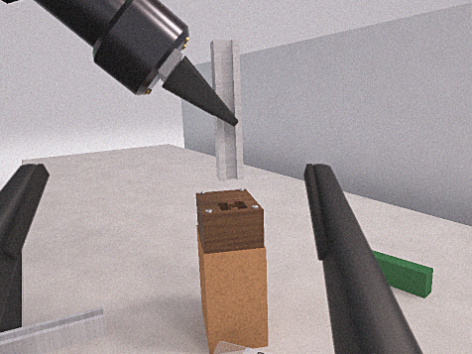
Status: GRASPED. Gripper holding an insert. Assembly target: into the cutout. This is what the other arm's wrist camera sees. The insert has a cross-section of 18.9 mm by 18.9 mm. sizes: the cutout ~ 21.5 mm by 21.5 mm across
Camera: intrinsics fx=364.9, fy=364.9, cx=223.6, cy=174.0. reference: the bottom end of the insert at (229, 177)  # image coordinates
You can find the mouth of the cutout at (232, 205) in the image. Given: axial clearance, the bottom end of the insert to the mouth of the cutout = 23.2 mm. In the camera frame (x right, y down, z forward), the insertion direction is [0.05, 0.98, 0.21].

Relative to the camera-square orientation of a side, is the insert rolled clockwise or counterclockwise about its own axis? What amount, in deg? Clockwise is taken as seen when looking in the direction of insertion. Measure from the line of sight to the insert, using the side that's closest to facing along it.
counterclockwise, 9°
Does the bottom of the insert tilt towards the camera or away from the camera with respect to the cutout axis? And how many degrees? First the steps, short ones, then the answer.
If it were straight, the insert would be seen about 77° from end-on
It's seen about 77° from end-on
Its upper end leans 77 - 77 = 0°
So: 0°
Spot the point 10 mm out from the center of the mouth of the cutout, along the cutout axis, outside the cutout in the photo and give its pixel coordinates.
(231, 193)
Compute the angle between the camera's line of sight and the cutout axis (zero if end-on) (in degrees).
73°
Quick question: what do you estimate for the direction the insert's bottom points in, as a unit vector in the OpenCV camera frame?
[0.04, 0.97, 0.22]
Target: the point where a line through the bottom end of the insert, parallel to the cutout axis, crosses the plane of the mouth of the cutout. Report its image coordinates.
(231, 205)
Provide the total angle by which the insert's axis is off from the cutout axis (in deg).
0°
